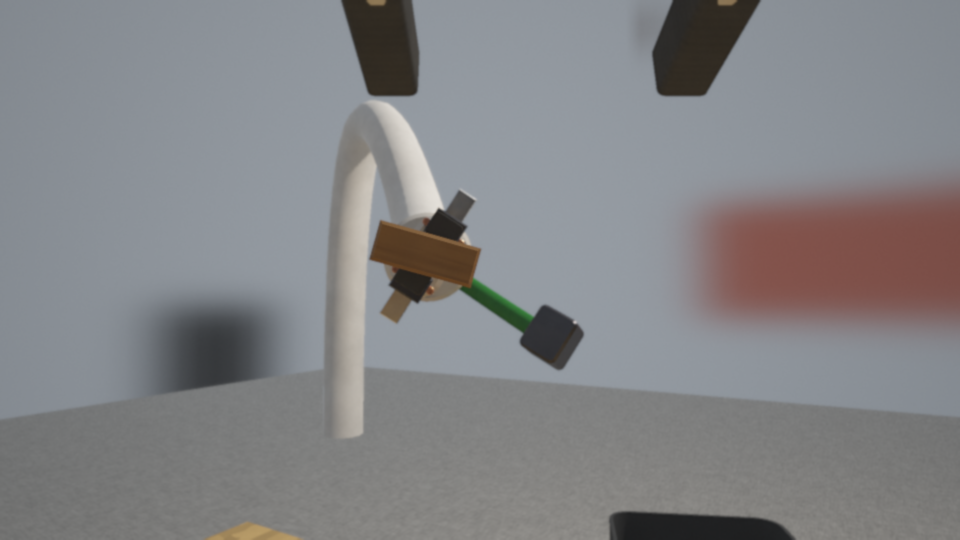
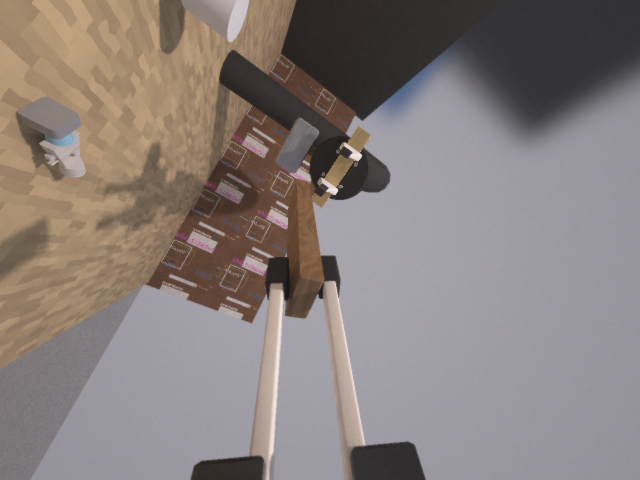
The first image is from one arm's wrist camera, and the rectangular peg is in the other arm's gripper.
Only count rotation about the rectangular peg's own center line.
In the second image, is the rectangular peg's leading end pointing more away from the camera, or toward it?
Away

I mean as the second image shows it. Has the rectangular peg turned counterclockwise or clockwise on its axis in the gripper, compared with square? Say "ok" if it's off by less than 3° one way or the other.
Clockwise

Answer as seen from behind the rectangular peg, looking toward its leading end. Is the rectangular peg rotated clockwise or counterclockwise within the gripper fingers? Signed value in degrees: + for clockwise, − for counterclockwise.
17

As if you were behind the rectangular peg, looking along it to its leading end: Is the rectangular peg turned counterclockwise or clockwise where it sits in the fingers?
Clockwise

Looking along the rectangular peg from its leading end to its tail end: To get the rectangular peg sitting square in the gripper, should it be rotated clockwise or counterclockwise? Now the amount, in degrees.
Clockwise, 17°

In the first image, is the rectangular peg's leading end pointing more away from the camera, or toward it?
Toward
